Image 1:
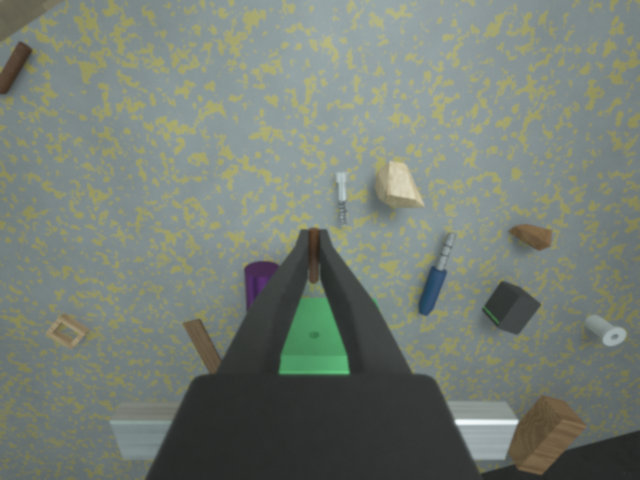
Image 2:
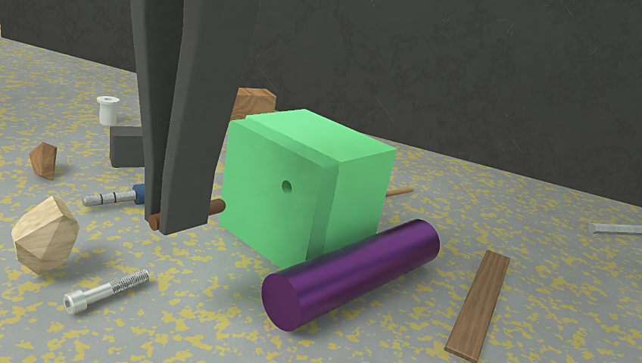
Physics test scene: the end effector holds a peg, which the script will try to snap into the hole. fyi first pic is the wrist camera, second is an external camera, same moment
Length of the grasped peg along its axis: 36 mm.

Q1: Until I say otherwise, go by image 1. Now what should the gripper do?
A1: It's lined up and straight, so push it straight in.
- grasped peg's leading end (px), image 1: [313, 283]
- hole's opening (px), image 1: [314, 334]
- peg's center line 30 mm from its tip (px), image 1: [313, 238]
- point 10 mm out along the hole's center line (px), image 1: [314, 322]
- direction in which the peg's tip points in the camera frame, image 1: [0.00, 0.93, 0.37]
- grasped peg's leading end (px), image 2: [224, 204]
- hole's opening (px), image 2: [286, 187]
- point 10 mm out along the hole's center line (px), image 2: [272, 191]
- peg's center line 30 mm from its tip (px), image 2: [165, 219]
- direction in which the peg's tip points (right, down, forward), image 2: [0.67, -0.18, 0.72]
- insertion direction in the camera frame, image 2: [0.67, -0.18, 0.72]
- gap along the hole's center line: 39.4 mm
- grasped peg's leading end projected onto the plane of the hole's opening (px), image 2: [286, 187]
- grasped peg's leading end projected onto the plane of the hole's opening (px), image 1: [313, 334]
